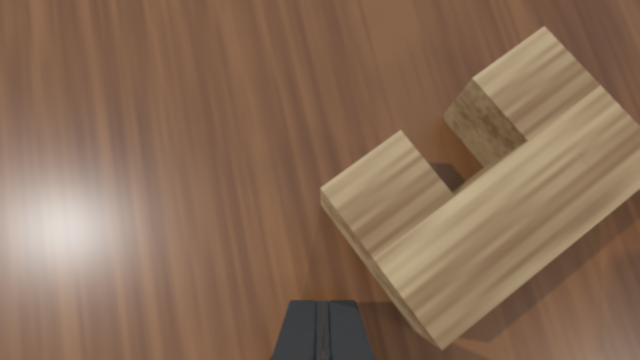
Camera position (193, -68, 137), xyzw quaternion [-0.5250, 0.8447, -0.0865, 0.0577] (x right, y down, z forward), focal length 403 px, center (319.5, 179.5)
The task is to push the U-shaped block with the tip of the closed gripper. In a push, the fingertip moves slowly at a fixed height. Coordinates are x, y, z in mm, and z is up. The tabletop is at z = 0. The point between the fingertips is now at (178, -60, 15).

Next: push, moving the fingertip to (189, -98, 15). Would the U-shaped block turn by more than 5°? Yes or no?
No
